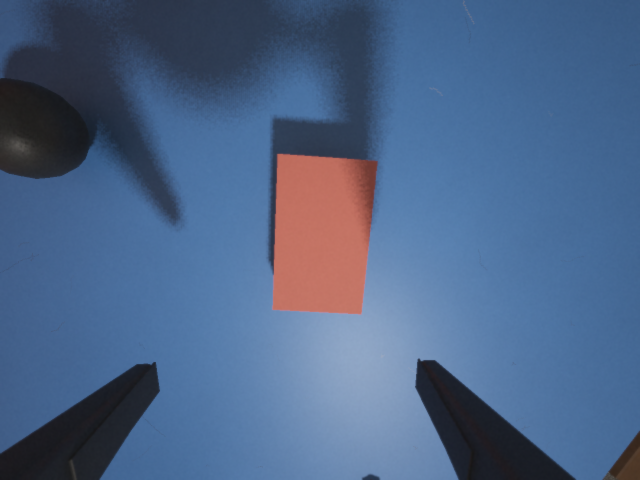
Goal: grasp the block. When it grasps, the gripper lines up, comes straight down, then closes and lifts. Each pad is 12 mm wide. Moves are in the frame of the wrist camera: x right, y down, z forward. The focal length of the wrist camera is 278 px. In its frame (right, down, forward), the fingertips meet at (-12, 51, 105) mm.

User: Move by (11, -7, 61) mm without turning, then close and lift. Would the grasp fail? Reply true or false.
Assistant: true

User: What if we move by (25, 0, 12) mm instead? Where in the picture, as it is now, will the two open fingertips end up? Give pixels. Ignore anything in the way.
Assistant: (234, 362) and (463, 359)

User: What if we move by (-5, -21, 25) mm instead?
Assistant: (178, 304) and (386, 302)

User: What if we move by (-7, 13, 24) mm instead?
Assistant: (173, 380) and (384, 377)

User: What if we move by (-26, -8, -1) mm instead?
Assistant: (86, 355) and (348, 352)

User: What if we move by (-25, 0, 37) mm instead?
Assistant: (151, 340) and (343, 338)

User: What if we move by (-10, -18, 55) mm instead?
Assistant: (196, 297) and (365, 296)

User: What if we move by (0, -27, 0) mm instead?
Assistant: (158, 303) and (416, 301)
